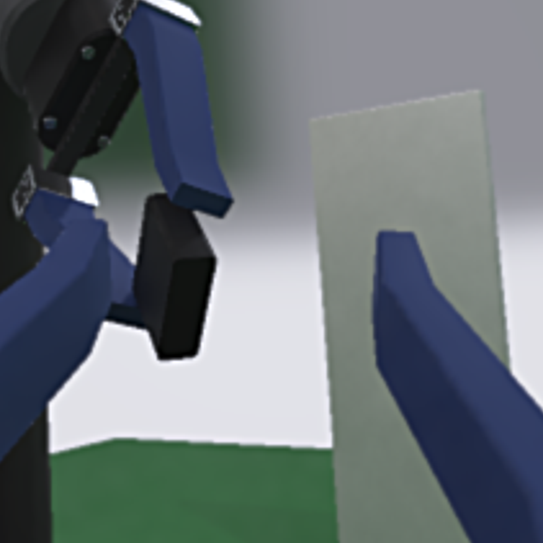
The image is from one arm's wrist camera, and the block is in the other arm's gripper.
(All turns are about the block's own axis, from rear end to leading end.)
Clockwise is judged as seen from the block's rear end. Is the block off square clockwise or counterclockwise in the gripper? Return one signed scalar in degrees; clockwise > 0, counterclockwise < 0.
21
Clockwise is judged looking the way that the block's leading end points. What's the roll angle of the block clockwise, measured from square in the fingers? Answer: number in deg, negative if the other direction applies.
21
